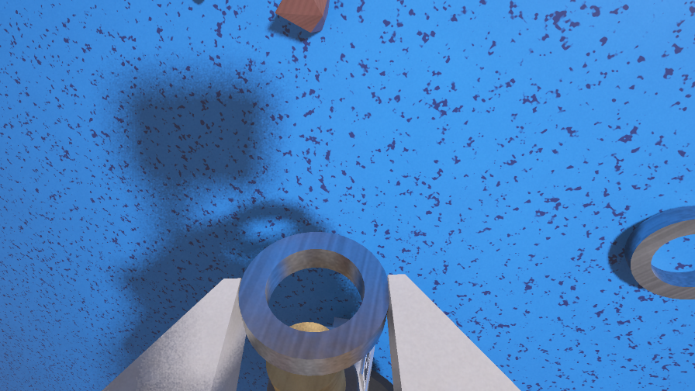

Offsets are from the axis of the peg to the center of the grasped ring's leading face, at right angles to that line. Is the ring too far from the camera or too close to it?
Too far from the camera, by 1.2 mm.

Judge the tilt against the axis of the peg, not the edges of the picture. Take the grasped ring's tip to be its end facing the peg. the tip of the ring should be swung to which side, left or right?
right

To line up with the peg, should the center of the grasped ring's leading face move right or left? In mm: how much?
Left, 6.3 mm

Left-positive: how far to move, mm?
6.3 mm

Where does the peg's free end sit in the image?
[303, 356]

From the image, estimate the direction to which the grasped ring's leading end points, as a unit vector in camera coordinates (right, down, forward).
[-0.05, 0.75, 0.66]

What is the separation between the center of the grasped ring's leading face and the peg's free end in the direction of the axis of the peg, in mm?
20.2 mm

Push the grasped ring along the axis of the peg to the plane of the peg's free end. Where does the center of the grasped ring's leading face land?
[324, 345]
